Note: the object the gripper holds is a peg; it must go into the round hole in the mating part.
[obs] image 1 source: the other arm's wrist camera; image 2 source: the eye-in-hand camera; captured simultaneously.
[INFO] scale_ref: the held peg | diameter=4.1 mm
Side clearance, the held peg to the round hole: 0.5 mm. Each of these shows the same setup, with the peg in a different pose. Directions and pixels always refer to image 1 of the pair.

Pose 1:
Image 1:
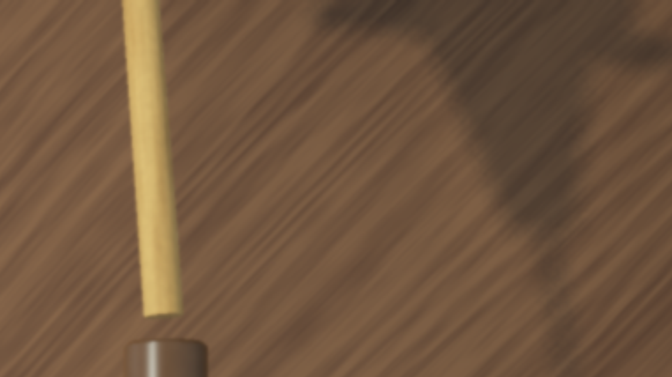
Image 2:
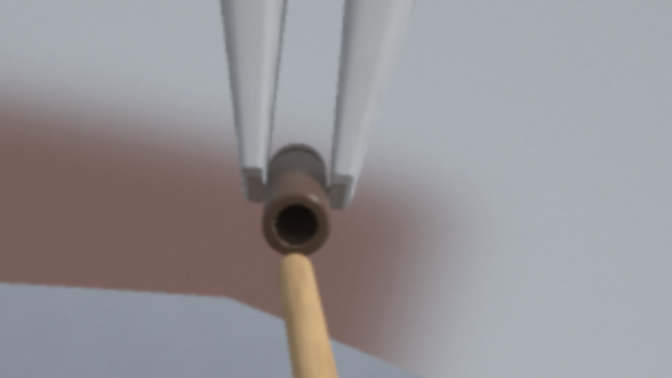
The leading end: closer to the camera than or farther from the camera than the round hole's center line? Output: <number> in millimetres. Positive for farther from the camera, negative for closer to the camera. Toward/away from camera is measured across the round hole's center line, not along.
4.5
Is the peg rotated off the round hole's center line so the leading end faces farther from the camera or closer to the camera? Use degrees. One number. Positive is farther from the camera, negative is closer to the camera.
0
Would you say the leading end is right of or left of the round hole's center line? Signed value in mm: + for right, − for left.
-0.2
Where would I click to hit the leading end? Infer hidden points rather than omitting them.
[164, 316]
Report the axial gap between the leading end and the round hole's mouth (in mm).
3.3 mm

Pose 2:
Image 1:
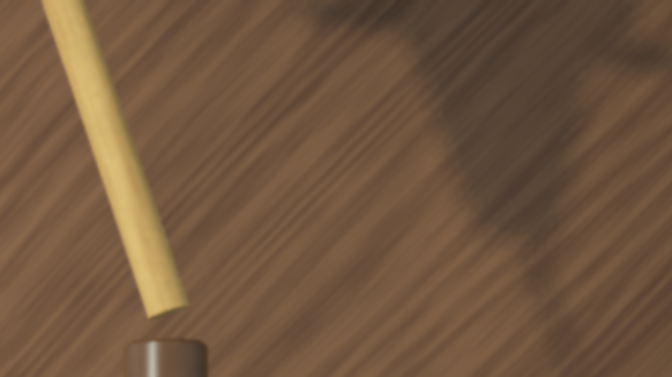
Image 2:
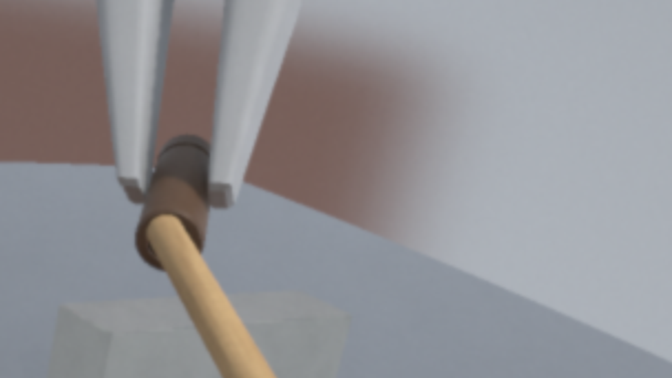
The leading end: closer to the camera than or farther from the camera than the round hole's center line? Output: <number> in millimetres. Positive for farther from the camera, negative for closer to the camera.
-2.4
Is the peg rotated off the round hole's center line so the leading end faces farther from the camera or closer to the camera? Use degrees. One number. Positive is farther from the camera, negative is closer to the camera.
1
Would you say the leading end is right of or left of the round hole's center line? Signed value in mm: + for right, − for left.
0.3
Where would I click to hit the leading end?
[169, 312]
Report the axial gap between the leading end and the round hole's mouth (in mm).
2.6 mm

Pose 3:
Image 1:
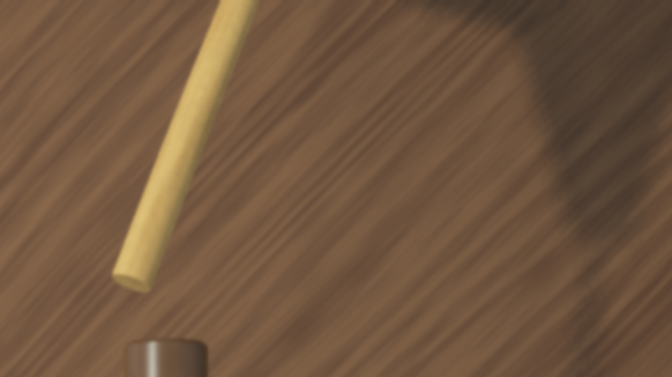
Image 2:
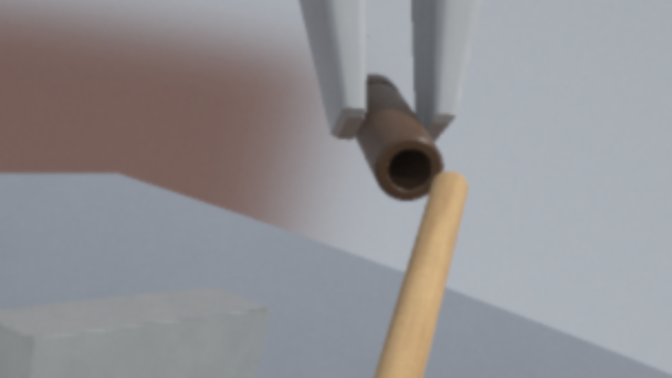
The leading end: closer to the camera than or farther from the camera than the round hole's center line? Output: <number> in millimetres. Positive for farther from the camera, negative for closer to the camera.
-0.3
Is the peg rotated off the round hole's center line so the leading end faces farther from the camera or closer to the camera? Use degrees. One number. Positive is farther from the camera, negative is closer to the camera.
-8
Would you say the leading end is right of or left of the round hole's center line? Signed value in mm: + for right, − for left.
-3.3
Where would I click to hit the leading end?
[131, 283]
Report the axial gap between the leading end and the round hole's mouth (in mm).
5.9 mm

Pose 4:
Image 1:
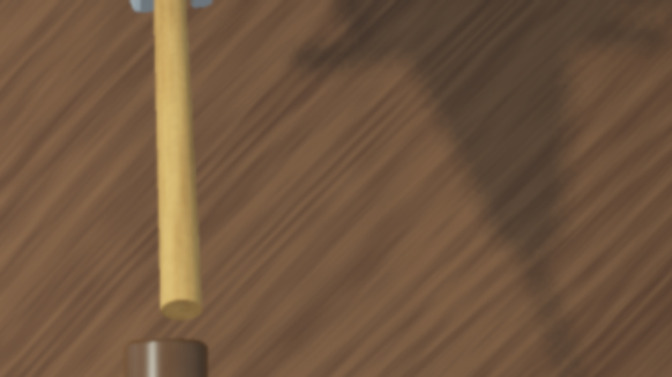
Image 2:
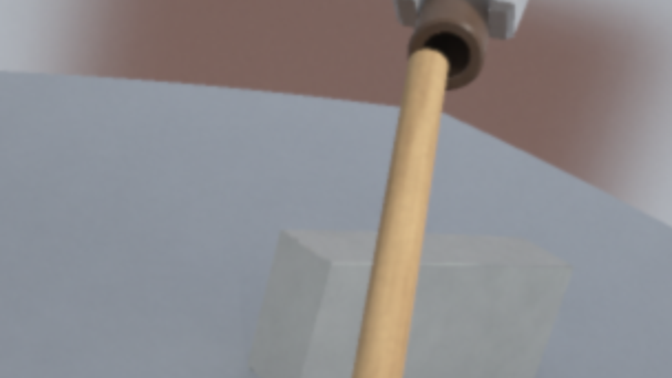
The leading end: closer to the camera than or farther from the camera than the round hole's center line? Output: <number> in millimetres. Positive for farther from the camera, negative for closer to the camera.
0.3
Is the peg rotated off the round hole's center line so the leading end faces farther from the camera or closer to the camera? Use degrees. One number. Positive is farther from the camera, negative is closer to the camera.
-22
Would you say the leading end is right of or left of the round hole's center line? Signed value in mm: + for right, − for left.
1.6
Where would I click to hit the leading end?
[181, 309]
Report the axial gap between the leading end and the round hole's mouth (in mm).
3.3 mm

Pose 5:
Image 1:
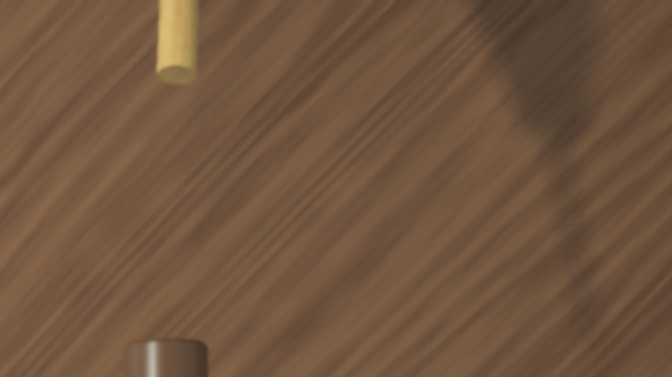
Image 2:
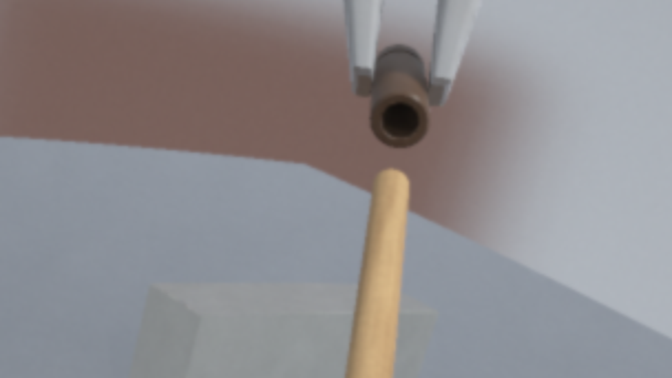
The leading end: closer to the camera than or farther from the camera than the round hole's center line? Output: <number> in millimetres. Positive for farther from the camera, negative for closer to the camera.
-1.1
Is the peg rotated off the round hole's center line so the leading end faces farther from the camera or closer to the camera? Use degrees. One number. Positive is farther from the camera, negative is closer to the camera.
-6
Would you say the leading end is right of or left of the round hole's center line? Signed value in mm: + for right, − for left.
1.3
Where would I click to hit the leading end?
[177, 75]
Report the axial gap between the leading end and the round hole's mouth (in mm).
27.7 mm

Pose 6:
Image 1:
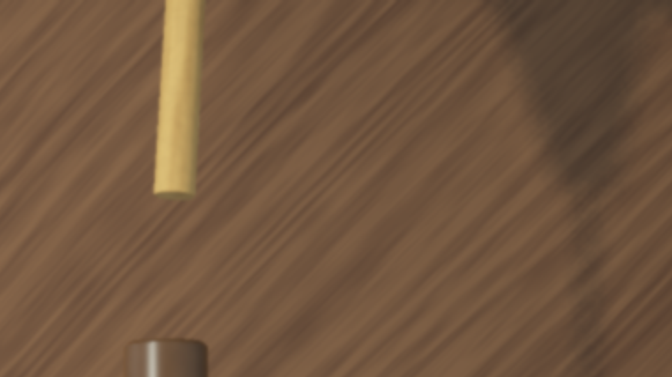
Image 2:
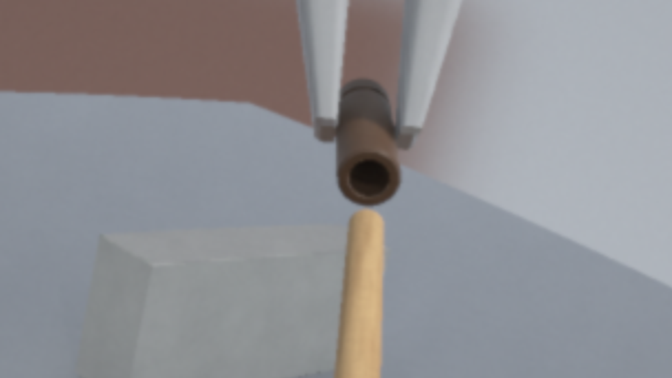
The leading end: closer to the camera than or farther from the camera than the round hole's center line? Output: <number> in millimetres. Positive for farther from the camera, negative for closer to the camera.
-0.6
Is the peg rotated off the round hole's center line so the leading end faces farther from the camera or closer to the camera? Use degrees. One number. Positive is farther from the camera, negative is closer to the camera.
3
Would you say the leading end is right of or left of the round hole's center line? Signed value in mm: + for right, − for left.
0.9
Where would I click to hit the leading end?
[174, 195]
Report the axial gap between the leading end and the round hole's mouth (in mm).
14.7 mm
